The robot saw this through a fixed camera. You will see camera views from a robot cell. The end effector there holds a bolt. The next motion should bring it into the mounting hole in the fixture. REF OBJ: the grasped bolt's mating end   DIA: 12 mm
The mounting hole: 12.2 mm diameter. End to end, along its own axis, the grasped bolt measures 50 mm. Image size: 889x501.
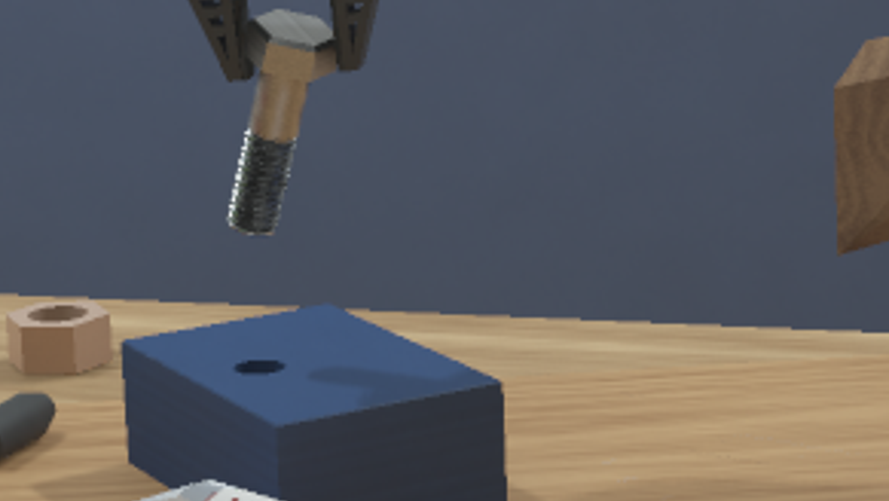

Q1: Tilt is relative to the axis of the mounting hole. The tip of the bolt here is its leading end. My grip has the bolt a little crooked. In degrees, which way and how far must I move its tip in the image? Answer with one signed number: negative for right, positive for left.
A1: -14°
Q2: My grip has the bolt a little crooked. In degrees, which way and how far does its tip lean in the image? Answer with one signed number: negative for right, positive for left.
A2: 14°
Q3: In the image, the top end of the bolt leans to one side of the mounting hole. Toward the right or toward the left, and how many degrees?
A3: Toward the right, 14°
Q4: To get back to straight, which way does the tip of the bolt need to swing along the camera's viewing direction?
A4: Toward the camera
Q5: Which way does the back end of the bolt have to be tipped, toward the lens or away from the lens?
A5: Away from the lens
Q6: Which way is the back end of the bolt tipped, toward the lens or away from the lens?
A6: Toward the lens
